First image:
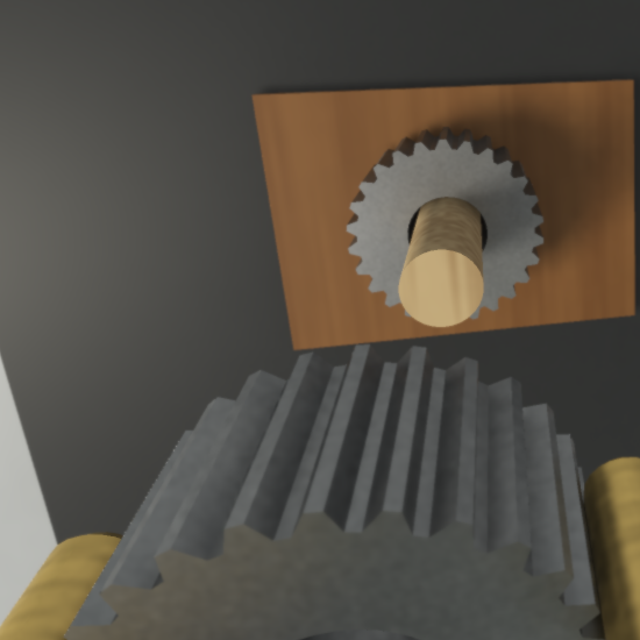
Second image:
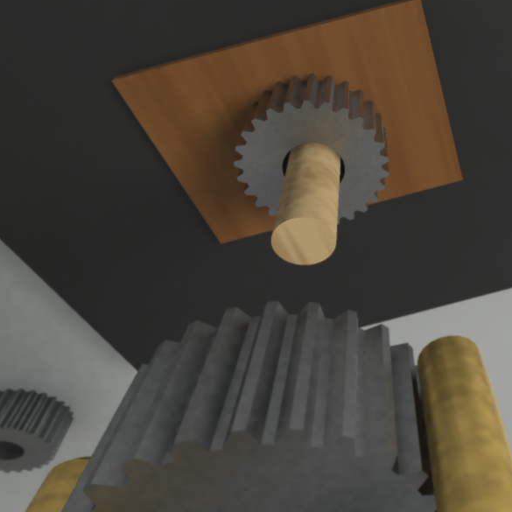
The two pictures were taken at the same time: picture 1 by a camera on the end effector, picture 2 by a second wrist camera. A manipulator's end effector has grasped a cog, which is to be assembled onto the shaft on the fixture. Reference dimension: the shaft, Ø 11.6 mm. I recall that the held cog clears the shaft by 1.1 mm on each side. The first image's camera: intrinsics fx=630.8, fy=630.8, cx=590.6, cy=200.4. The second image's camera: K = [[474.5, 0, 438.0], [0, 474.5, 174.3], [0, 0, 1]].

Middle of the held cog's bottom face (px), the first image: (385,507)
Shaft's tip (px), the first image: (441,288)
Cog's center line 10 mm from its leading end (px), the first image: (364,626)
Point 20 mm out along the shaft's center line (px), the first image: (433,360)
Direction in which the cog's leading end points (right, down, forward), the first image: [-0.14, -0.41, 0.90]
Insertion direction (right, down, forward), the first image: [-0.18, -0.26, 0.95]
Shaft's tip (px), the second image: (304,242)
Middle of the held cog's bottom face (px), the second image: (289,418)
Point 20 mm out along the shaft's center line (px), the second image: (291,331)
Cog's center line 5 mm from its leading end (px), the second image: (282,460)
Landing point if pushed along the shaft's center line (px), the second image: (313,219)
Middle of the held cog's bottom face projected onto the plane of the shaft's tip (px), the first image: (419,320)
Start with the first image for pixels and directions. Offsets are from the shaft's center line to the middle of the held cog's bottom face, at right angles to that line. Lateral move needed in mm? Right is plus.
2.3 mm
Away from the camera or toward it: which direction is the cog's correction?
Toward the camera.
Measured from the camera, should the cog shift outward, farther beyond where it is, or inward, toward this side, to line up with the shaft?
Inward
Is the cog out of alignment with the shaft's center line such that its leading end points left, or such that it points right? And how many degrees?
0 deg
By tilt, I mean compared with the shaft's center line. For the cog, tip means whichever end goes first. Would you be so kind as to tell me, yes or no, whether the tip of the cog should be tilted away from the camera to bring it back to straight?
Yes
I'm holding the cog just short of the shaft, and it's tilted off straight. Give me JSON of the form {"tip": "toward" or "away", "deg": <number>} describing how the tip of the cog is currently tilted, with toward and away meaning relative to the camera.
{"tip": "toward", "deg": 10}
